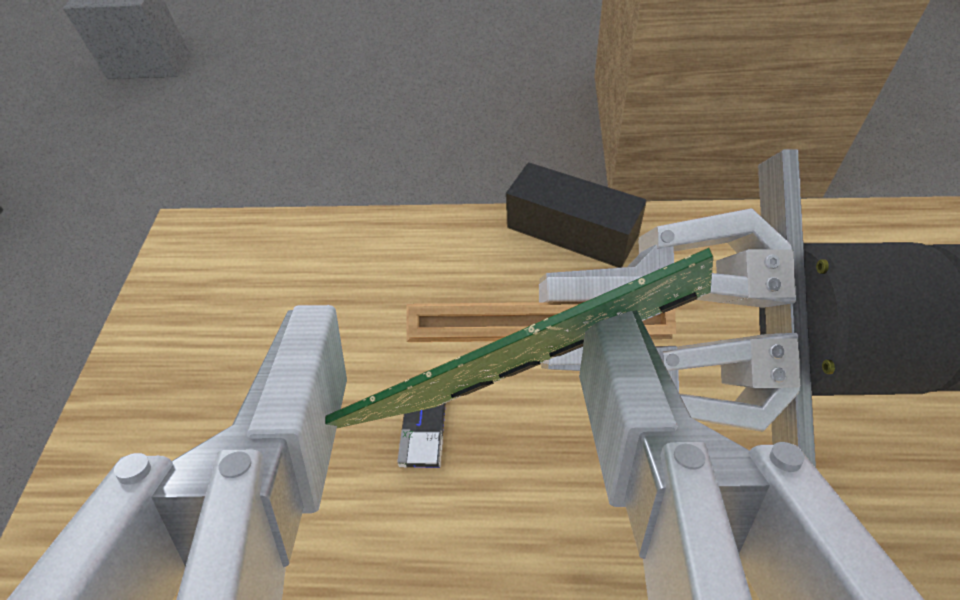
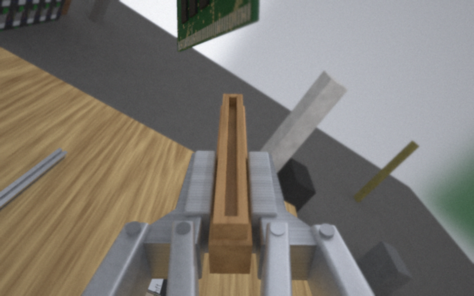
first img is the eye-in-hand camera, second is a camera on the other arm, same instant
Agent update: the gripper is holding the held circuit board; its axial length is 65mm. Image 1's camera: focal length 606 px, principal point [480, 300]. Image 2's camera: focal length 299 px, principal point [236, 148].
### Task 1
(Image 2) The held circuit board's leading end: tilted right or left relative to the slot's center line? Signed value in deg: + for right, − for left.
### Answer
-1
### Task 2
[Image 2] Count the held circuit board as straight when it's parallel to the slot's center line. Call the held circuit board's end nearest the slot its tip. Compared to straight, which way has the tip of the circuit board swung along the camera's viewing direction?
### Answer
Toward the camera
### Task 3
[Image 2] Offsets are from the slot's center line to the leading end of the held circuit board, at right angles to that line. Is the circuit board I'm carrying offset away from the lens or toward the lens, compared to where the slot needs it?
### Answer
It's offset away from the lens.
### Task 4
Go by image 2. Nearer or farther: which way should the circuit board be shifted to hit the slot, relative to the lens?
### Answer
Nearer
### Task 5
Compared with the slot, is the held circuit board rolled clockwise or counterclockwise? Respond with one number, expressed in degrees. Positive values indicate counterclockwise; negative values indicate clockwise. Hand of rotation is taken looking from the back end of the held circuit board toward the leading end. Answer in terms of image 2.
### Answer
22
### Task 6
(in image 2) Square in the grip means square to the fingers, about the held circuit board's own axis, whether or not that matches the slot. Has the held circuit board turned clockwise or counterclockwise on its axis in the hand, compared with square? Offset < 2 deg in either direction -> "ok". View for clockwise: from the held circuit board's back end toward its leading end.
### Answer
Counterclockwise
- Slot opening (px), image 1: [542, 320]
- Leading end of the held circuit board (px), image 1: [562, 351]
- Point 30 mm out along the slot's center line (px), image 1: [556, 315]
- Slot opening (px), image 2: [232, 139]
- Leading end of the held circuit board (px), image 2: [203, 42]
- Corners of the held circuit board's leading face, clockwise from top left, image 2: [178, 51], [248, 22], [255, 23], [181, 51]
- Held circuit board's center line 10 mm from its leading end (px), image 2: [203, 10]
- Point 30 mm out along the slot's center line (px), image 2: [233, 69]
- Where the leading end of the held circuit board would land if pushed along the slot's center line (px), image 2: [207, 138]
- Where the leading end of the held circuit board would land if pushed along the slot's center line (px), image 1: [543, 350]
